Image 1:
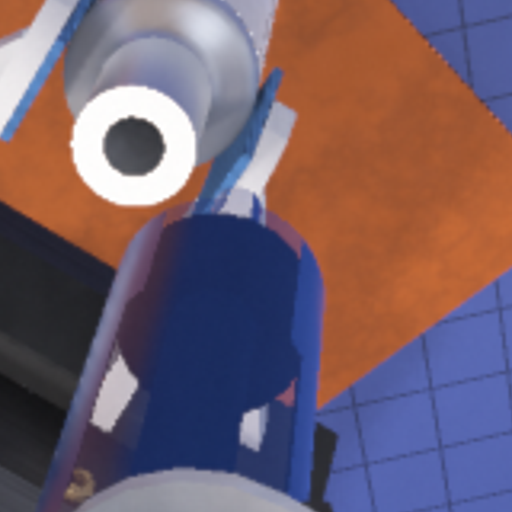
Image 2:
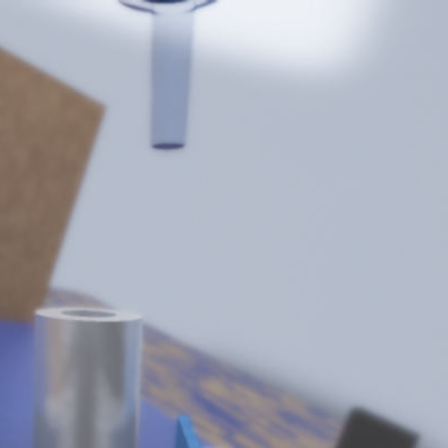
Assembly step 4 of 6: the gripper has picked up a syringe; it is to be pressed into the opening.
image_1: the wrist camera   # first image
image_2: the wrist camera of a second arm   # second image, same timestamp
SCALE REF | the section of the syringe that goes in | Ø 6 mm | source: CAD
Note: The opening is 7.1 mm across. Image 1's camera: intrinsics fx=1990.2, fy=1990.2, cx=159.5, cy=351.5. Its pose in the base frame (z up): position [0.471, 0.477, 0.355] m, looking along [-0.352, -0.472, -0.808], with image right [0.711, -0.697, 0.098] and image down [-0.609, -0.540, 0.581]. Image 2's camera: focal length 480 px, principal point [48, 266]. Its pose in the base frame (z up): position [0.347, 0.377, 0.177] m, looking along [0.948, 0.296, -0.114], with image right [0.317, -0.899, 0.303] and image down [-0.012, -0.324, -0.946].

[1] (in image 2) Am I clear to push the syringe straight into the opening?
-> Not yet. Shift the syringe 9.6 mm left and 8.8 mm to the near side. Then push it straight in.
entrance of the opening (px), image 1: [133, 146]
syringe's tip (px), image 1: [237, 209]
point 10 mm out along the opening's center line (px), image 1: [122, 176]
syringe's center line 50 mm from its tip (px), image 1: [190, 433]
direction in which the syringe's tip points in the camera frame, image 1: [0.11, -0.40, 0.91]
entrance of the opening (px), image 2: [88, 313]
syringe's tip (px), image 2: [167, 146]
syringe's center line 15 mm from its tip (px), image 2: [172, 38]
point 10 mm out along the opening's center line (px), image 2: [91, 234]
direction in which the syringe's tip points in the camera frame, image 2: [-0.03, 1.00, 0.02]
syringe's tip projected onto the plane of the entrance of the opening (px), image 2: [161, 310]
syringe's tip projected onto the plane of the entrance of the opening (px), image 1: [252, 138]

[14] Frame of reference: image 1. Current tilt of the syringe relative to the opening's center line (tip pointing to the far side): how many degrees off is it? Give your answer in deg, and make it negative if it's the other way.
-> 0
